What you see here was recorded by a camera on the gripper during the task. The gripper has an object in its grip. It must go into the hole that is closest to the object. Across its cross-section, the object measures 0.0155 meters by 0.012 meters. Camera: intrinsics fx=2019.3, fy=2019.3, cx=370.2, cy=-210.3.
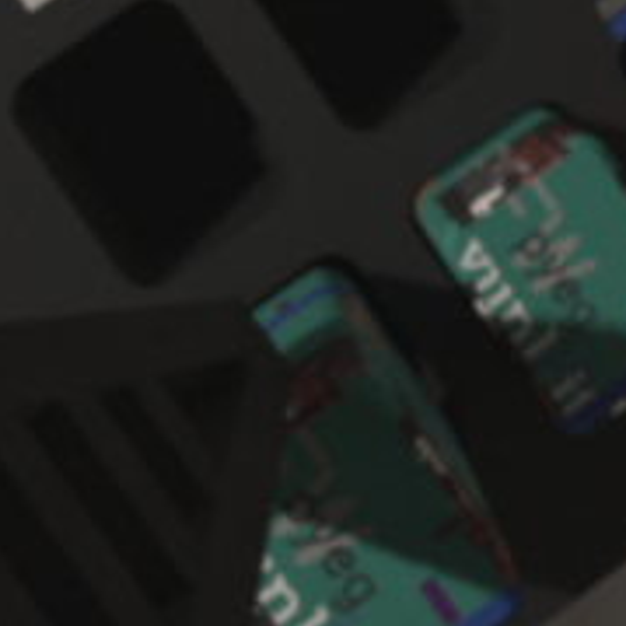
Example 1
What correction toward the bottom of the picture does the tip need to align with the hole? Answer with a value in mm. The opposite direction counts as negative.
+0.3

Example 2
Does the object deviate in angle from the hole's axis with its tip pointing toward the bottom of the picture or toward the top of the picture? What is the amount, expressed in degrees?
0.0°

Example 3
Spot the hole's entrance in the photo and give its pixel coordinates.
(331, 399)

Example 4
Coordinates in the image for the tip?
(322, 405)

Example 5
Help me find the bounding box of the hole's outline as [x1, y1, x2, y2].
[178, 239, 483, 561]

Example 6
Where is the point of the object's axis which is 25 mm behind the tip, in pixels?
(352, 529)

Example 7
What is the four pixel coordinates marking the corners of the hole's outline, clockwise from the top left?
(178, 356), (341, 239), (483, 442), (322, 561)

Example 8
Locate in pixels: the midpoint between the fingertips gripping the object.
(342, 508)

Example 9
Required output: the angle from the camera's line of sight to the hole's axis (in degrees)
15.1°

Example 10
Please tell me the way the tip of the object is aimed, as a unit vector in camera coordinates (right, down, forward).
[-0.09, 0.04, 1.00]

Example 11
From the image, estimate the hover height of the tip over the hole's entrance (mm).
2.7 mm

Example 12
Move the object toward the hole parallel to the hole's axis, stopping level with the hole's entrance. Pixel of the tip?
(320, 395)

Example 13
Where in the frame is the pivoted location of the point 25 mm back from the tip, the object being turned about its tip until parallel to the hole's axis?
(352, 529)

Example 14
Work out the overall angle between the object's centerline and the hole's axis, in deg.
0.0°
